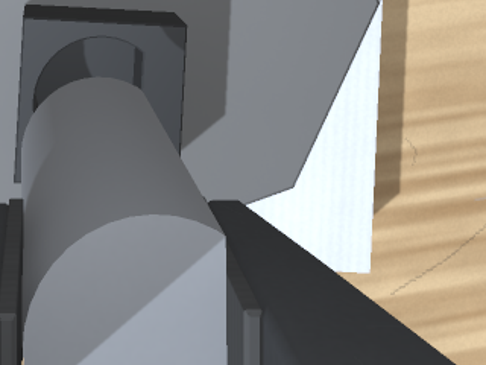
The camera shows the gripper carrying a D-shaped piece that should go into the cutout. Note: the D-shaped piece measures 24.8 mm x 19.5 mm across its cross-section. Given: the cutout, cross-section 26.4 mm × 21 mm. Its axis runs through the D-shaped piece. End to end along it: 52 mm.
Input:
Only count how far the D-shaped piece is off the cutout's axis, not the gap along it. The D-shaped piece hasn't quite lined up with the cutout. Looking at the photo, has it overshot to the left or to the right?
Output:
It has overshot to the left.
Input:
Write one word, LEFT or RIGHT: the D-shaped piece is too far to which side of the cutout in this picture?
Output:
LEFT
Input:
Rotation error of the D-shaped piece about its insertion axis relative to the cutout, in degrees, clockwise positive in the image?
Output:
-4
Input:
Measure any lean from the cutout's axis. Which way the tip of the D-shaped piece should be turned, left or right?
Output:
It should be turned to the right.
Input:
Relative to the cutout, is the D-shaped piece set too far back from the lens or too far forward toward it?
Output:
Too far forward toward the lens, 1.1 mm.
